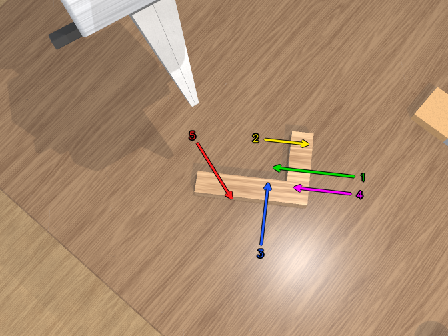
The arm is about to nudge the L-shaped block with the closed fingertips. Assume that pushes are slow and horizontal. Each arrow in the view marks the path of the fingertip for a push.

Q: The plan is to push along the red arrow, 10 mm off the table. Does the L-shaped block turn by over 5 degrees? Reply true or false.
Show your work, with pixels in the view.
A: The push goes from [197, 143] to [231, 198].
In the view, it goes mostly down.
The center of mass is at [267, 179].
The push's line passes left of the center of mass.
Pushing down, left of the center of mass, turns it counterclockwise.
Answer: true
